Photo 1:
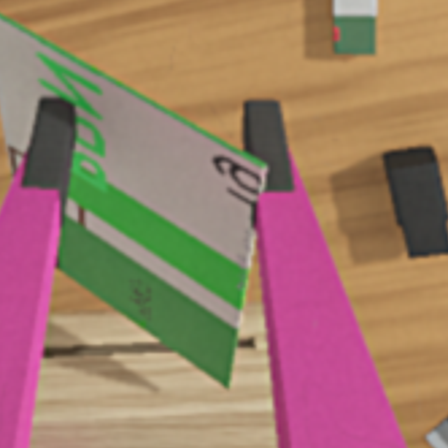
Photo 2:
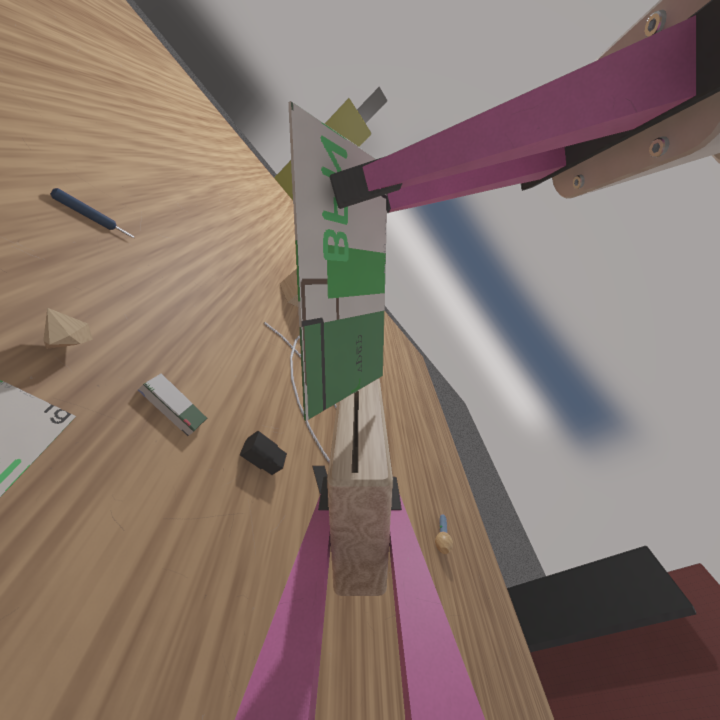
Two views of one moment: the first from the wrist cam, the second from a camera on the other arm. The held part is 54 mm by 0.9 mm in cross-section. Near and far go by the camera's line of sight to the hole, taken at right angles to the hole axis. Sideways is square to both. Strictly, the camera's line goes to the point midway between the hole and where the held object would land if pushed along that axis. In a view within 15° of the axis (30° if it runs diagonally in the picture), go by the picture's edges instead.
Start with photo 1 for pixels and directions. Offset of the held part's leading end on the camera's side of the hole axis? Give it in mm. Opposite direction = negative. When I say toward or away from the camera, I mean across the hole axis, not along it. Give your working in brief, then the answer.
Photo 1: leading end at [121, 312], hole at [134, 348]
Photo 2: leading end at [350, 394], hole at [355, 423]
Let g be the gap along the axis, d the offset away from photo 1's camera, and s the offset to the right in photo 1
s ≈ 0.0 mm
In photo 1 it looks 7.2 mm out along the axis: 0.37 g + 0.93 d = 7.2
In photo 2 it looks 11.2 mm out along the axis: 0.82 g - 0.23 d + 0.53 s = 11.2
Solving: g = 14.2 mm, d = 2.1 mm
Final answer: -2.1
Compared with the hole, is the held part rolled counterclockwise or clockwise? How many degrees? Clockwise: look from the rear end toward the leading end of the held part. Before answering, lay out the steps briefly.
Across its leading end, its midline runs from [30, 247] to [223, 384]
Matched to the hole, that would run from [4, 310] to [237, 313]
So it's rolled about 31° clockwise
Final answer: 31 deg clockwise
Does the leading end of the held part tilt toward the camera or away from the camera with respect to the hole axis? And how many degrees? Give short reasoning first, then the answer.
Leading end at [121, 312]
50 mm back along its center line: [116, 195]
If it were straight, that would be at [79, 195]
The difference has a component of 15.4 px toward the camera
At about 5.14 px/mm, that's 15.4 / 5.14 = 3.0 mm
Its rear end leans asin(3.0 / 50) = 3° that way, so its leading end points away from the camera
Final answer: 3 deg away
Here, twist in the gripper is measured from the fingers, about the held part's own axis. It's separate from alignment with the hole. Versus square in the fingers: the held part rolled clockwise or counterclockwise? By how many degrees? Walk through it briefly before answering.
Across its leading end, its midline runs from [30, 247] to [223, 384]
Square in the fingers, that would run from [4, 310] to [237, 313]
So it's rolled about 31° clockwise
Final answer: 31 deg clockwise
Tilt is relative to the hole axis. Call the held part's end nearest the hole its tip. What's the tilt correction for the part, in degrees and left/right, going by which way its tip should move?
7° right
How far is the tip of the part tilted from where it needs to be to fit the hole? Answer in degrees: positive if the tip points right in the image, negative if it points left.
-7°
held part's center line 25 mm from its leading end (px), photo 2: [350, 331]
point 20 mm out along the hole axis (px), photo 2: [355, 380]
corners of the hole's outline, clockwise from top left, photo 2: [354, 391], [358, 391], [358, 472], [351, 472]
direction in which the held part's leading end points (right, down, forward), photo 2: [0.00, 0.96, 0.26]
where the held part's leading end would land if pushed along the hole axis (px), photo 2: [351, 424]
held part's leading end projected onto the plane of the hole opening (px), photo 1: [130, 338]
